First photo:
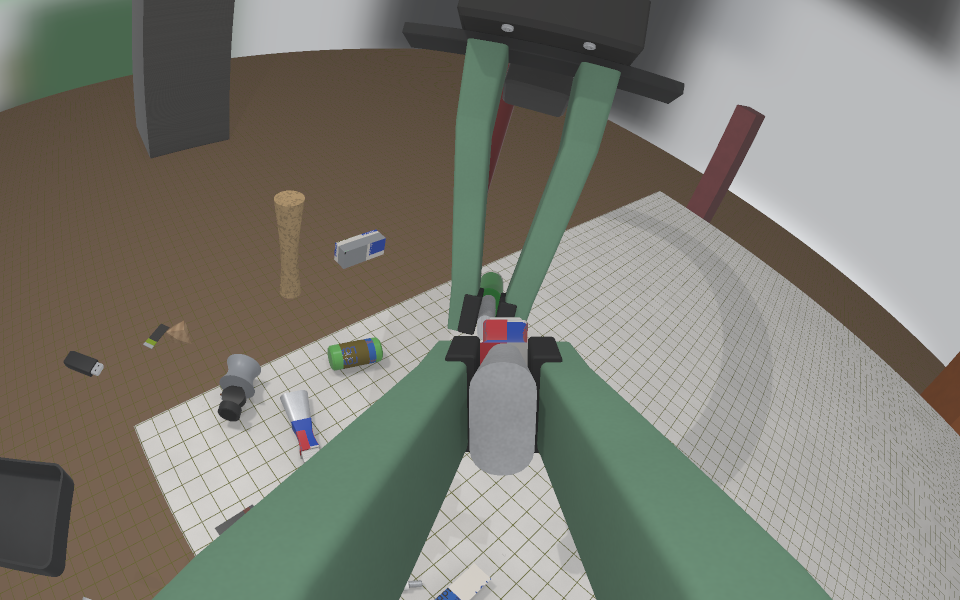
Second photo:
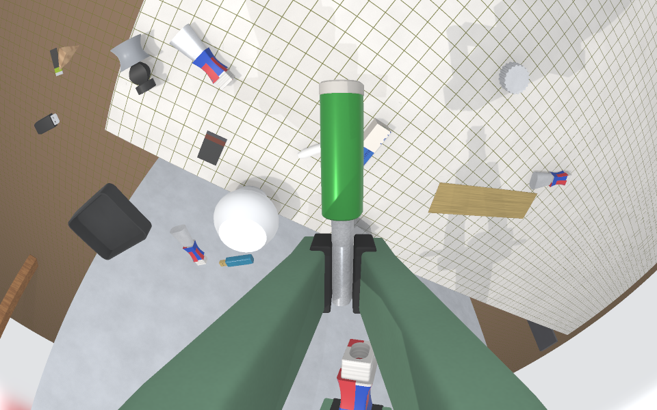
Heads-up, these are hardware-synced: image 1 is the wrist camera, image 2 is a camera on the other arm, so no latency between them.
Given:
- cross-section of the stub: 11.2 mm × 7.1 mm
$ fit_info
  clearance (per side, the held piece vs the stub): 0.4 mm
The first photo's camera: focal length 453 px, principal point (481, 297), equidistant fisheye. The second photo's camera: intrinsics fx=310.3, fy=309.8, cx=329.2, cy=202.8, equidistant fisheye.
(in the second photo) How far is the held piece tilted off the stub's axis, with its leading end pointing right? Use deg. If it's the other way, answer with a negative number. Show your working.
Leading end at (359, 350)
30 mm back along its center line: (355, 398)
If it were straight, that would be at (357, 394)
The difference has a component of 1.4 px left
At about 2.12 px/mm, that's 1.4 / 2.12 = 0.7 mm
Its rear end leans asin(0.7 / 30) = 1° that way, so its leading end points right
So: 1
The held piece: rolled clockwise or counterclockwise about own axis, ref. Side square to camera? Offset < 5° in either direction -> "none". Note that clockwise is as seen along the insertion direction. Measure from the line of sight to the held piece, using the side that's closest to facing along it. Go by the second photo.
counterclockwise
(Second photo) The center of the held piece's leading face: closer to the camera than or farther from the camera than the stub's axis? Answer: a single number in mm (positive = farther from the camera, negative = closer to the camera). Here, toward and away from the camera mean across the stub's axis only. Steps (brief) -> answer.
The second photo: leading end at (359, 350), stub at (342, 298)
The first photo: leading end at (505, 338), stub at (485, 328)
Let g be the gap along the axis, d the offset away from the second photo's camera, and s the offset to the right in the second photo
s ≈ 7.7 mm
In the second photo it looks 22.5 mm out along the axis: 0.84 g - 0.54 d + 0.02 s = 22.5
In the first photo it looks 2.8 mm out along the axis: 0.32 g + 0.95 d + 0.04 s = 2.8
Solving: g = 23.3 mm, d = -5.2 mm
So: -5.2
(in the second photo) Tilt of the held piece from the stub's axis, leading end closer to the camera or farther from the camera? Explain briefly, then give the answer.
Leading end at (359, 350)
30 mm back along its center line: (355, 398)
If it were straight, that would be at (357, 394)
The difference has a component of 4.1 px closer to the camera
At about 1.53 px/mm, that's 4.1 / 1.53 = 2.7 mm
Its rear end leans asin(2.7 / 30) = 5° that way, so its leading end points farther from the camera
So: farther
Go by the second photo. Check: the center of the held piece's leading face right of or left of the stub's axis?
right
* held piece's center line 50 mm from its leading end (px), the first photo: (503, 385)
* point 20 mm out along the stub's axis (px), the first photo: (482, 344)
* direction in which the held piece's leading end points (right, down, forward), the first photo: [0.06, -0.16, 0.99]
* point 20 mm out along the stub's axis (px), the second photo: (342, 336)
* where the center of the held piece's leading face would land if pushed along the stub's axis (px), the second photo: (362, 306)
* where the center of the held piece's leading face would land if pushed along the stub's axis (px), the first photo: (505, 320)
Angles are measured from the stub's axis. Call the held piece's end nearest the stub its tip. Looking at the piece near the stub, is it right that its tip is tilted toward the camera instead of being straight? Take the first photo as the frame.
No
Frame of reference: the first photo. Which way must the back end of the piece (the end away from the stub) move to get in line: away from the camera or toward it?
Away from the camera
